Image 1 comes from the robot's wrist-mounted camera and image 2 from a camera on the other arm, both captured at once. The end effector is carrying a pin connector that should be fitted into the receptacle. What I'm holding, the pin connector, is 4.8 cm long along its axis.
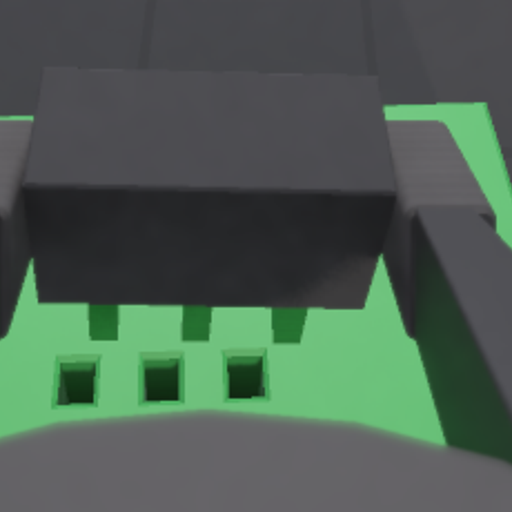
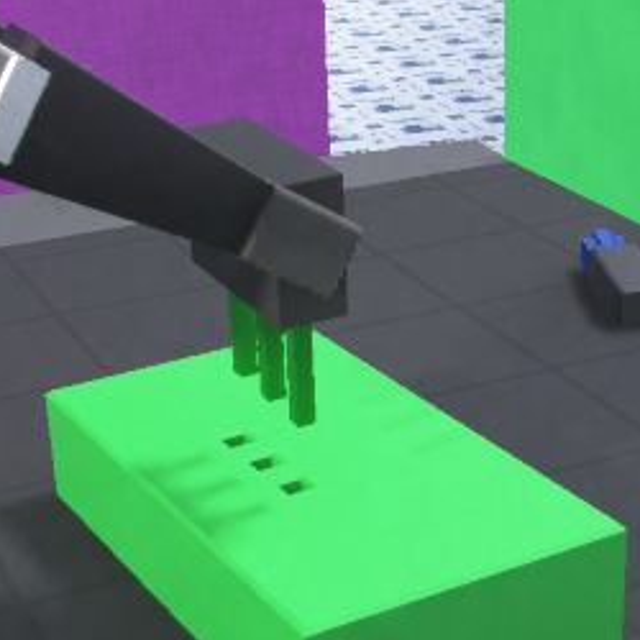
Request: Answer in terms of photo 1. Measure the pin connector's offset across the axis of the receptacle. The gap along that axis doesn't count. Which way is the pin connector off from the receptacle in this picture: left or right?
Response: right
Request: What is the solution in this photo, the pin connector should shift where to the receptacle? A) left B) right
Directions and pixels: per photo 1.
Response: A
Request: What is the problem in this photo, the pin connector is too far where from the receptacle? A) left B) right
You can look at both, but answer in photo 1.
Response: B
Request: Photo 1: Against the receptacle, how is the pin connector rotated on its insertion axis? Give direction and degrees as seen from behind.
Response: Clockwise 2°
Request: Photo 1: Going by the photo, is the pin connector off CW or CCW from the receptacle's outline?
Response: It's off 2° CW.
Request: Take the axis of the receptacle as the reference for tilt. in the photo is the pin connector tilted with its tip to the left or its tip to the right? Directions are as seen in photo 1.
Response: left
